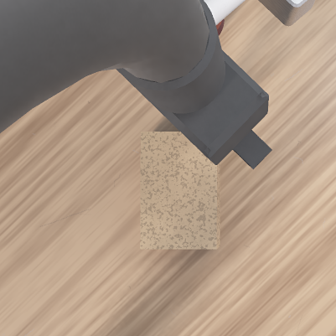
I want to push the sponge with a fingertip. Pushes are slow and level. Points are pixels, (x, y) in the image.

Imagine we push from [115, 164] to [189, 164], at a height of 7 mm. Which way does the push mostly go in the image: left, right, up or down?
right

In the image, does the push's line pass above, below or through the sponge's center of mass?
Above it

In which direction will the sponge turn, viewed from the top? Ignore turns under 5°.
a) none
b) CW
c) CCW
b
